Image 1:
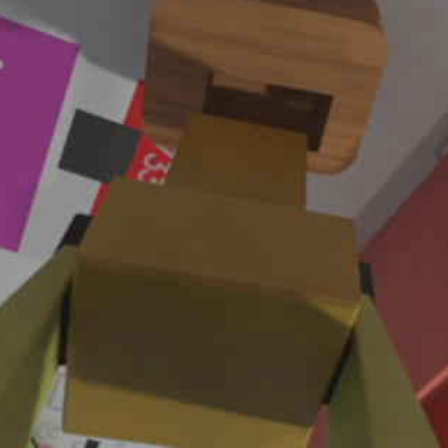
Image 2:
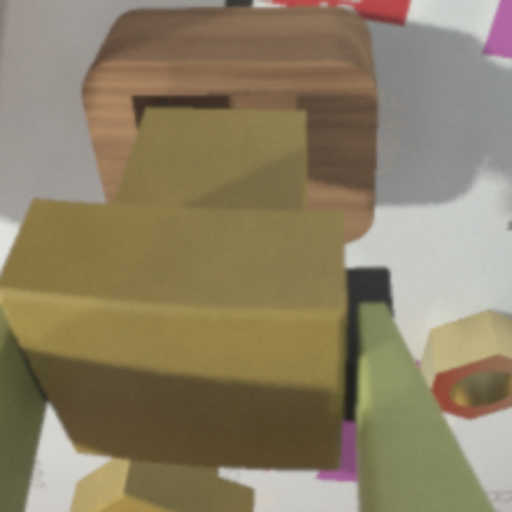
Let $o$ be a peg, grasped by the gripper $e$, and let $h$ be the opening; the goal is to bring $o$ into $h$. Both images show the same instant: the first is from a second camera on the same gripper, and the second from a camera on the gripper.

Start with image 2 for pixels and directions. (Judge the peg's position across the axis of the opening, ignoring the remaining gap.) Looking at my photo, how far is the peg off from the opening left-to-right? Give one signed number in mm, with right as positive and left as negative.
+2.9 mm
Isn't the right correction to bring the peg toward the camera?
No
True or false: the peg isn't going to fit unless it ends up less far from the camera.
False
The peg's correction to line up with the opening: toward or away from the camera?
Away
